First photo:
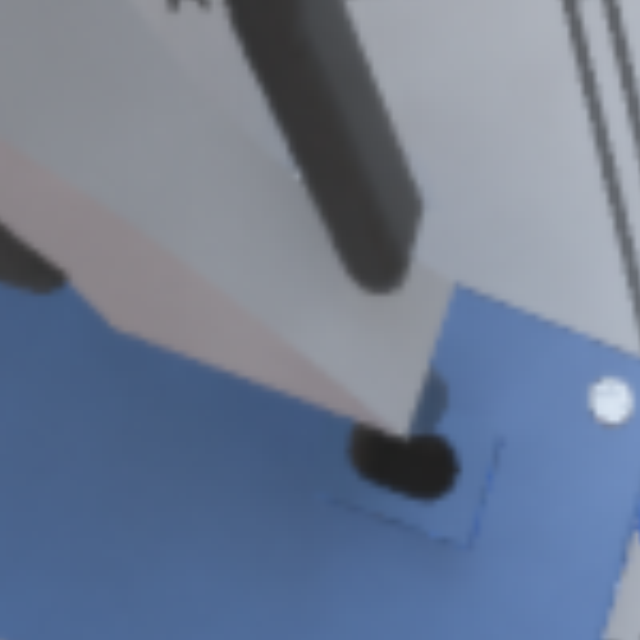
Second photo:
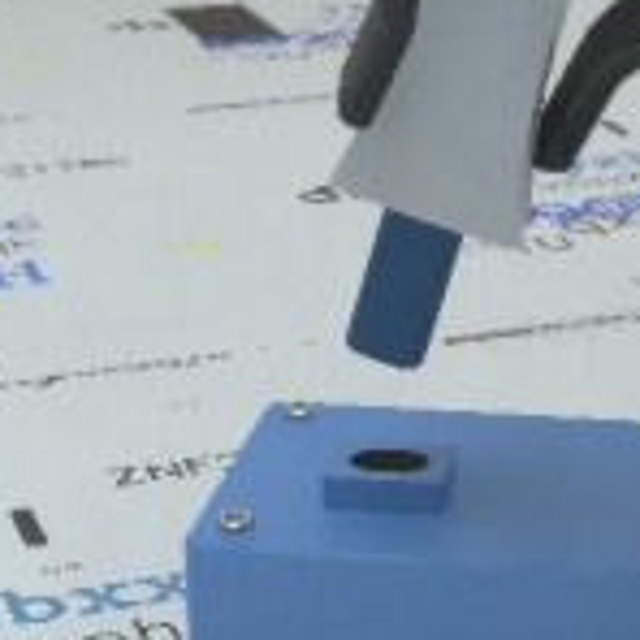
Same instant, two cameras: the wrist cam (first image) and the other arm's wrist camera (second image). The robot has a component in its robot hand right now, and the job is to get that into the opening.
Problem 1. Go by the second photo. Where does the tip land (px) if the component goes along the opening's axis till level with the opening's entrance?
[384, 471]

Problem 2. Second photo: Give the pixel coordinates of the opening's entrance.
[389, 460]

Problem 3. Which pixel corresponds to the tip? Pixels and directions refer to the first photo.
[393, 391]

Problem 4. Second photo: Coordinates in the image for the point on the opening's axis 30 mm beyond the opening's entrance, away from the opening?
[387, 227]

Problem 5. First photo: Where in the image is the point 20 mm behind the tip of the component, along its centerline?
[282, 304]

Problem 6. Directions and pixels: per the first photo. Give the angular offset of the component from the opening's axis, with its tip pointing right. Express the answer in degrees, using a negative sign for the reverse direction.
15.4

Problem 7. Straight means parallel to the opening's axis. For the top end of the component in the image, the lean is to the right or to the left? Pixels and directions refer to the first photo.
left

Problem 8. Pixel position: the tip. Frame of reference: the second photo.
[383, 352]

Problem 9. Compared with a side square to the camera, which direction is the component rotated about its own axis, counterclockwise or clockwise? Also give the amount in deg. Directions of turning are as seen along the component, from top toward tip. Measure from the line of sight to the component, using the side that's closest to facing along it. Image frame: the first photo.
17.6 deg counterclockwise

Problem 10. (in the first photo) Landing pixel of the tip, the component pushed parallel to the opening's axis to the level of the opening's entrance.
[413, 424]

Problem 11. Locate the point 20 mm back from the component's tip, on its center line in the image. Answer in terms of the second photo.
[430, 201]

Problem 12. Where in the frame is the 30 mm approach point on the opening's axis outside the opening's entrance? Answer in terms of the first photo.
[359, 395]

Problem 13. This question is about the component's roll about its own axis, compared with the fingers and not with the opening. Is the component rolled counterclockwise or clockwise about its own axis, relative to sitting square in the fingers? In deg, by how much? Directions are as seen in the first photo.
20.4 deg clockwise

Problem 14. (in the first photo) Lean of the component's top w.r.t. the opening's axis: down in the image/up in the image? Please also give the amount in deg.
6.1 deg up

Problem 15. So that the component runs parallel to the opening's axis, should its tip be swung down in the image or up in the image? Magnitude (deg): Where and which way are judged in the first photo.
6.1 deg up

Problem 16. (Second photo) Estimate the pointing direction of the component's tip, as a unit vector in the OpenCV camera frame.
[-0.29, 0.89, 0.35]

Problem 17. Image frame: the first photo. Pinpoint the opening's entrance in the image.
[404, 458]

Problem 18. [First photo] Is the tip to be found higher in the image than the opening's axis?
Yes

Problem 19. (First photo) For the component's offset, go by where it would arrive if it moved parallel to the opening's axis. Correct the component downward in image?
Yes

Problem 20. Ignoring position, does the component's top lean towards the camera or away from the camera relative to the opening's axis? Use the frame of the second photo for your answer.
Towards

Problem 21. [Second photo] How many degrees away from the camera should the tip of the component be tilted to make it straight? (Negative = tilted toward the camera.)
-4.0°
